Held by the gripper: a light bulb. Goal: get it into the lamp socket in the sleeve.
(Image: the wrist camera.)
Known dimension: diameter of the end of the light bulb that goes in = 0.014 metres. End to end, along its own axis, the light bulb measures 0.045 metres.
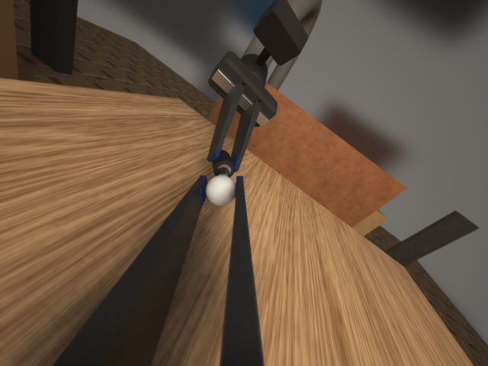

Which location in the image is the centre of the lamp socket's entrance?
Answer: (224, 170)

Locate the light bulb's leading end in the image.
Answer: (223, 172)

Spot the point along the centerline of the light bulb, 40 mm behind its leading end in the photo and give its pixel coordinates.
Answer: (220, 197)

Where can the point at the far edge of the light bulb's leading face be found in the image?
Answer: (224, 177)

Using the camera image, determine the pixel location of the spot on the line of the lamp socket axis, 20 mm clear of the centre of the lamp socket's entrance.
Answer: (226, 180)

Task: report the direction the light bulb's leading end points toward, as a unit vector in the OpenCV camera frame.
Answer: [-0.03, -0.59, 0.81]

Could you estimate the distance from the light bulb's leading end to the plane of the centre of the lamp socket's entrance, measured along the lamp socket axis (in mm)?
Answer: 8.5 mm

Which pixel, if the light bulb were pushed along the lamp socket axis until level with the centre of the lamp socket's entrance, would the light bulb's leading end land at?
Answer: (222, 168)

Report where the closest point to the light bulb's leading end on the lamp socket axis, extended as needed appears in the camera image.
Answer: (225, 174)

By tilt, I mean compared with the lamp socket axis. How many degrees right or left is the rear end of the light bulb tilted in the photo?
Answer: 11° left.

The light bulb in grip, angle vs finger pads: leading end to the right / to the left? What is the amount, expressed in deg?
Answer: left, 2°
